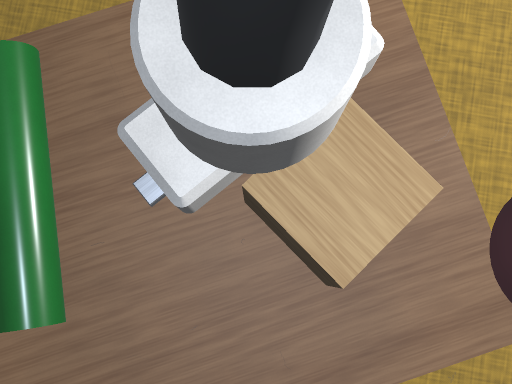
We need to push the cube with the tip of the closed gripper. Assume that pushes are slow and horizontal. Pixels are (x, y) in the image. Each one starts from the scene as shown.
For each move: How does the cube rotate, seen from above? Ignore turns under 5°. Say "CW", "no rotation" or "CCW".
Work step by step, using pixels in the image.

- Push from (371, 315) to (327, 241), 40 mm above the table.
Center of mass: (333, 195)
Looking along the push, its line passes 16 mm left of the center of mass.
Pushing on the left turns it clockwise.
Answer: CW

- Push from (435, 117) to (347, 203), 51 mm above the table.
Center of mass: (333, 195)
Looking along the push, its line passes 7 mm left of the center of mass.
Pushing on the left turns it clockwise.
Answer: CW
